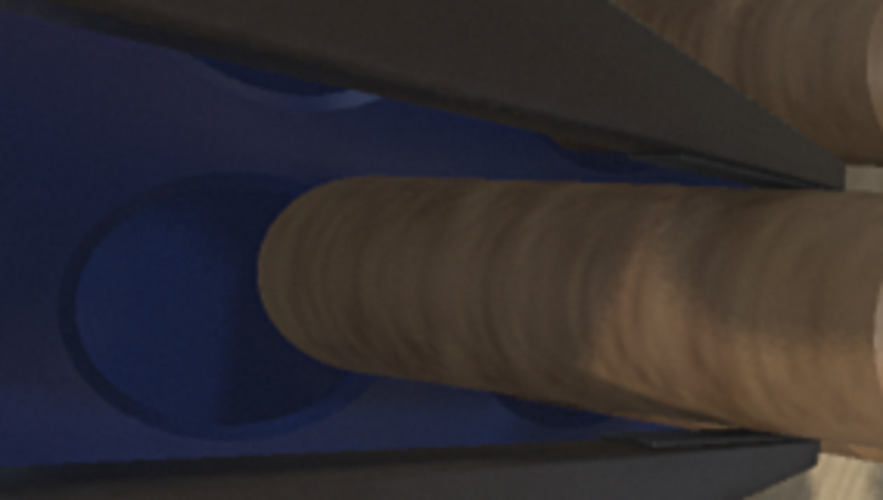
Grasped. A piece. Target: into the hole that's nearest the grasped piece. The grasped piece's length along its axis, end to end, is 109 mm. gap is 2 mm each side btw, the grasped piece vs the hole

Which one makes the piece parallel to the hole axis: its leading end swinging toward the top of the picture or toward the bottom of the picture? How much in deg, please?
1.3 degrees up
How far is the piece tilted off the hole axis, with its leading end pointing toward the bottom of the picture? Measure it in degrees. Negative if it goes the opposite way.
1.3
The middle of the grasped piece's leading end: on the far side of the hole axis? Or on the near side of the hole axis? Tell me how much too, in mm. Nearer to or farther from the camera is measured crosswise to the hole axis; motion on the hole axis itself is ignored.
12.0 mm to the far side
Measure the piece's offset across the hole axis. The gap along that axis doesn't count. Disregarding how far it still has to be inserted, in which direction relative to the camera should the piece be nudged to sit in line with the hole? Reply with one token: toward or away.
toward
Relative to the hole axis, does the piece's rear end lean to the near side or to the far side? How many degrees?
1.3 degrees to the near side
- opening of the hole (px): (253, 307)
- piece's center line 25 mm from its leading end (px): (485, 284)
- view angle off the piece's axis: 27.4 degrees
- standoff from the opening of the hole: 2.3 mm
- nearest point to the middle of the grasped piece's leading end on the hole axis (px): (263, 309)
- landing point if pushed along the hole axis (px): (365, 273)
